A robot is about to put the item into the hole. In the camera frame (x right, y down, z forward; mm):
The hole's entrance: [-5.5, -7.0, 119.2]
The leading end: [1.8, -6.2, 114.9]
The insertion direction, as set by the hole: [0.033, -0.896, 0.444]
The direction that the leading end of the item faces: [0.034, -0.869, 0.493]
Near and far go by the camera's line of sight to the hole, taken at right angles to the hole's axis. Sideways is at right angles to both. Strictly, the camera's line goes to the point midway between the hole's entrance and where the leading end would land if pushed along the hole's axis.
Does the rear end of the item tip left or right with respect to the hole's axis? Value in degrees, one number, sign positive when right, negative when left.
0

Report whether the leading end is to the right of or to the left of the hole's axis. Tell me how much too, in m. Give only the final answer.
right, 0.0073 m

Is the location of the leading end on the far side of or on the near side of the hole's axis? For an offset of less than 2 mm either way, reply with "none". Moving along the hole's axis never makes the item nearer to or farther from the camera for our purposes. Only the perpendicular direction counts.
near side
